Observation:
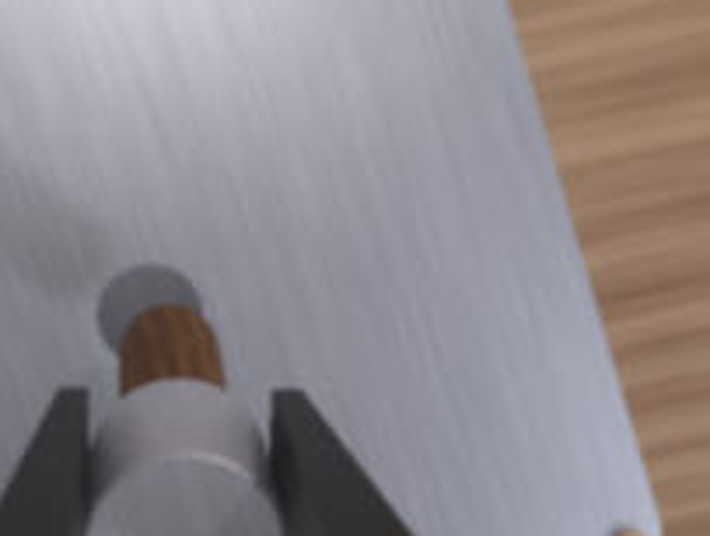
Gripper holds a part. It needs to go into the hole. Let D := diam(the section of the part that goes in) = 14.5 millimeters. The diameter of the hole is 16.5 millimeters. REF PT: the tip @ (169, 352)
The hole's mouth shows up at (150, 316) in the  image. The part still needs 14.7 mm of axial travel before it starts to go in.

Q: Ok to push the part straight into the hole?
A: Not yet. Shift the part 2.6 mm left and 1.1 mm to the near side. Then guide it straight in.
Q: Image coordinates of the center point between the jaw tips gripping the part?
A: (178, 448)
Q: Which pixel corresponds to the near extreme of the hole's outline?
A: (147, 264)
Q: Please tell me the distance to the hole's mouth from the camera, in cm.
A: 25.2 cm
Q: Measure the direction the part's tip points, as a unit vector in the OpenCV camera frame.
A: [-0.03, -0.17, 0.99]
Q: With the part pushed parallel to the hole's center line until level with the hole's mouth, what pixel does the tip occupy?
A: (167, 322)
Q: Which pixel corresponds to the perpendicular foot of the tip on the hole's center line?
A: (151, 345)
